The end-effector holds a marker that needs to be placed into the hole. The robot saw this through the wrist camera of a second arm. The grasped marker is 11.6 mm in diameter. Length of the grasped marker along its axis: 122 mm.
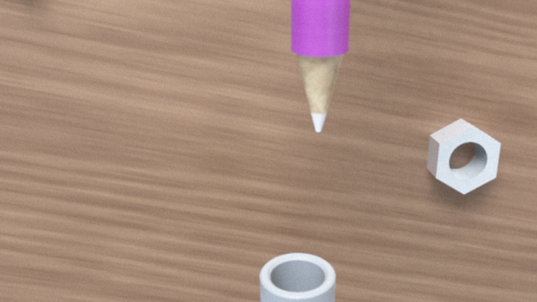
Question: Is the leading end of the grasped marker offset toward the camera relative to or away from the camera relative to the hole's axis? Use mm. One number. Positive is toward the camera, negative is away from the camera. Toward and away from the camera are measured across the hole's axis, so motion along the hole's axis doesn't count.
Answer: -11.7

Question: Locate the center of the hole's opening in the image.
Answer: [297, 273]

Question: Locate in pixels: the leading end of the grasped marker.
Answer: [318, 130]

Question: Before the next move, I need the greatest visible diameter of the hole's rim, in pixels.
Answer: 55

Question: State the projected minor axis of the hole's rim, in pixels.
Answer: 33

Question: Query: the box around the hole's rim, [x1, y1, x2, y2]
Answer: [270, 257, 325, 290]

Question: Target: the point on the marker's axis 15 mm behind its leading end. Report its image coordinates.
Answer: [319, 61]

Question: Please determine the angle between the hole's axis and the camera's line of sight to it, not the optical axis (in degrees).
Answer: 54

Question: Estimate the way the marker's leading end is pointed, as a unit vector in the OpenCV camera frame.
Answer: [0.00, 0.90, 0.43]

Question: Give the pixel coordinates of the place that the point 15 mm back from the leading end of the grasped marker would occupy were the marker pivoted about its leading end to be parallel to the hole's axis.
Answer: [319, 61]

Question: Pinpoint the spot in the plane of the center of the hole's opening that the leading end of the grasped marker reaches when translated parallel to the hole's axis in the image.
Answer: [316, 244]

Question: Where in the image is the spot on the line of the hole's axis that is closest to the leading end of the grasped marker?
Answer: [297, 152]
